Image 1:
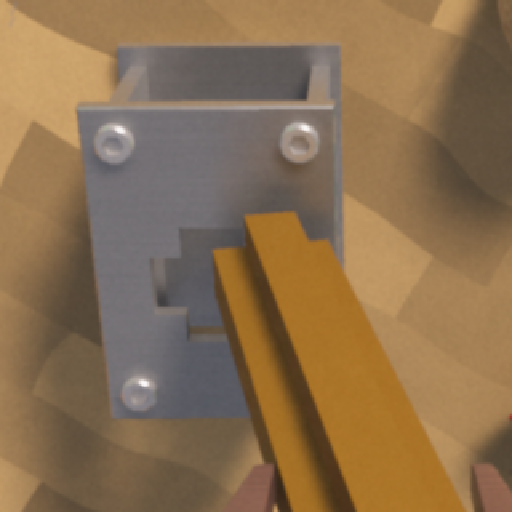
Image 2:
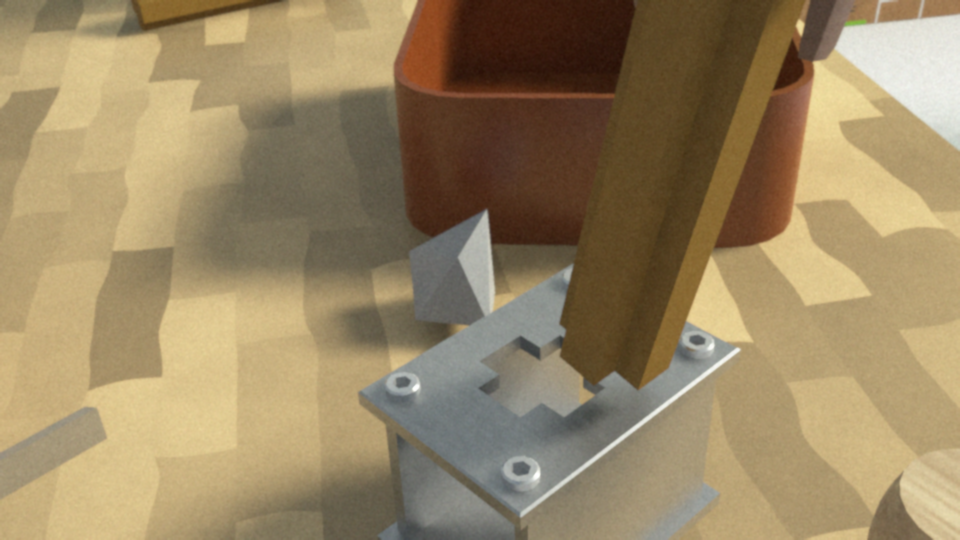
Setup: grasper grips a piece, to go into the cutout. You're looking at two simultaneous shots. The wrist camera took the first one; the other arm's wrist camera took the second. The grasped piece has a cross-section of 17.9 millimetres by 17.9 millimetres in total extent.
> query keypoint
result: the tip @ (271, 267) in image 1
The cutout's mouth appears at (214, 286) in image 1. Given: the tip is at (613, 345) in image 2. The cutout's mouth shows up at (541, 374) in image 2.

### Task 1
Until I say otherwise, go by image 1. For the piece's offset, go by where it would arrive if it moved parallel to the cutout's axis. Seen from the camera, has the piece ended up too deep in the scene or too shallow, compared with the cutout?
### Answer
Too shallow
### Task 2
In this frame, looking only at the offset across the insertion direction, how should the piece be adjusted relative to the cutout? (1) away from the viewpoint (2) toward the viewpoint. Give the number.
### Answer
1
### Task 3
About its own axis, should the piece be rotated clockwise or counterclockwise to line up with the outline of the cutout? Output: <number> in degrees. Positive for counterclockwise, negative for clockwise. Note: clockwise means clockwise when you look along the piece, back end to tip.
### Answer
0
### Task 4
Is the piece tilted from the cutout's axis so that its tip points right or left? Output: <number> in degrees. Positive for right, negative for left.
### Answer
-13
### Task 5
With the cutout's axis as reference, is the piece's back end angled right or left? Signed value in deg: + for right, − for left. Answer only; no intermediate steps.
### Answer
13
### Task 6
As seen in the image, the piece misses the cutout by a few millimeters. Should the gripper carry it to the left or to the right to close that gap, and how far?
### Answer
To the left, 8.1 mm
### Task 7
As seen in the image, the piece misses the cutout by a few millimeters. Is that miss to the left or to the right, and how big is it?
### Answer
To the right, 8.1 mm
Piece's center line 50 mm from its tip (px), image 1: (335, 431)
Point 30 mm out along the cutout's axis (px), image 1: (192, 373)
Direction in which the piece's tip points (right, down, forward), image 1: [-0.22, -0.47, 0.85]
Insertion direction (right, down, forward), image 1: [0.00, -0.47, 0.88]
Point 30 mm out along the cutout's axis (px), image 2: (541, 227)
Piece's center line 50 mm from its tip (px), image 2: (689, 96)
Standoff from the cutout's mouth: 8.1 mm
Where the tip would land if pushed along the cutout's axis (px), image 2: (611, 382)
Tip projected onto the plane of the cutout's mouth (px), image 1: (274, 247)
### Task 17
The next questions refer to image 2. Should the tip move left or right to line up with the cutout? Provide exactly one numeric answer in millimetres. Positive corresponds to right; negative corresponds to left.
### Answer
-12.0
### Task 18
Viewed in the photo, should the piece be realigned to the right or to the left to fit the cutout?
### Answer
Left
